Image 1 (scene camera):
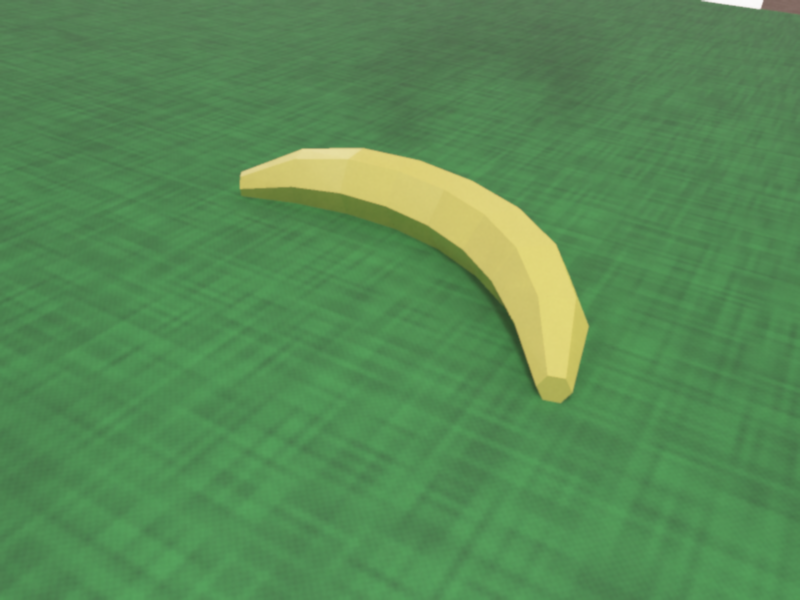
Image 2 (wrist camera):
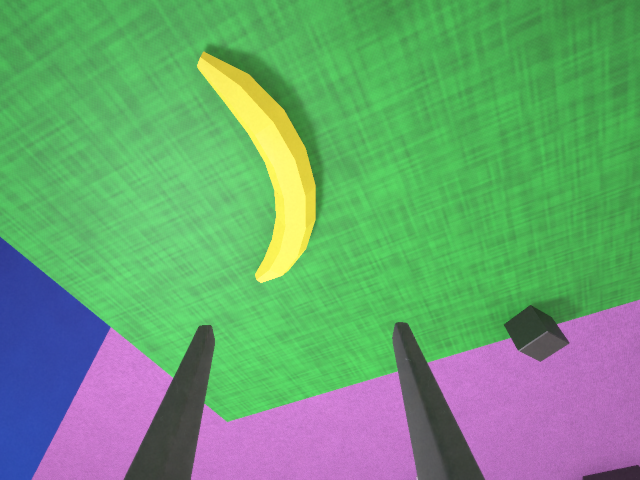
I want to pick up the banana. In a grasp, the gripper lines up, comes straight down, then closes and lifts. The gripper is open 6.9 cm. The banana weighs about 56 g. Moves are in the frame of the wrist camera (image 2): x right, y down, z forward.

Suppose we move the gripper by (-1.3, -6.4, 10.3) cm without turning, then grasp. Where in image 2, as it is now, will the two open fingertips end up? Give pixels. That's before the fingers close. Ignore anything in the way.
(238, 196) and (344, 196)

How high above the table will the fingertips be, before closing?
0.6 cm

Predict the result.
It's held firmly, and lifts cleanly.

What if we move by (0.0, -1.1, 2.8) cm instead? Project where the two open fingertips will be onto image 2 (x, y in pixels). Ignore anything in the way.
(231, 293) and (381, 291)

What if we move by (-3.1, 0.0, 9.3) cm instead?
(206, 296) and (316, 295)

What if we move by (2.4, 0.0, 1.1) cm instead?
(278, 326) and (444, 323)

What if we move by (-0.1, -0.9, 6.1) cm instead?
(243, 288) and (369, 287)

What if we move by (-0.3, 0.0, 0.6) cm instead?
(210, 329) and (383, 327)

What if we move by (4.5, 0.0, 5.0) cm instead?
(329, 309) and (462, 307)

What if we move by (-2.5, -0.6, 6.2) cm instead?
(200, 294) and (327, 292)

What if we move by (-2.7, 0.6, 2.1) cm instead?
(164, 336) and (323, 334)
